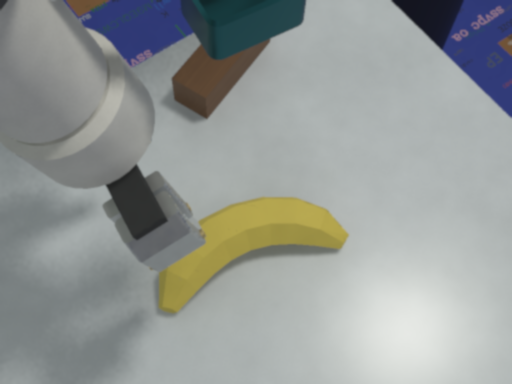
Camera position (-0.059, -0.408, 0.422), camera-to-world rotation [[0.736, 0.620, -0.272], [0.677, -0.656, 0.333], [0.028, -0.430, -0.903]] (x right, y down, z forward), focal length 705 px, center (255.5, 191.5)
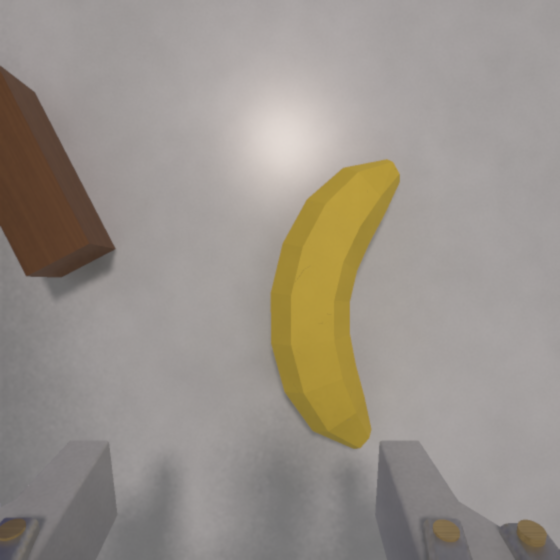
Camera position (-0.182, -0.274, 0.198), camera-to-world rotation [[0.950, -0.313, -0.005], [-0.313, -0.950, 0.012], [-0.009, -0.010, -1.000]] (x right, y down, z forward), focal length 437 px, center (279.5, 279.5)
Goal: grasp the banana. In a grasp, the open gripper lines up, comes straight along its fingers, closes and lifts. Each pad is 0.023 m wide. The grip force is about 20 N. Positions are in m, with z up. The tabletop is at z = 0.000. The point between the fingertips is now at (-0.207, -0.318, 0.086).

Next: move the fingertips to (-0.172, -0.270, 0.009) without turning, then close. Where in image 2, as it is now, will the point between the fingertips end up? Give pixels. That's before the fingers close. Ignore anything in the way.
(302, 269)

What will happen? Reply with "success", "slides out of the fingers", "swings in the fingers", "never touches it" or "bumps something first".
success
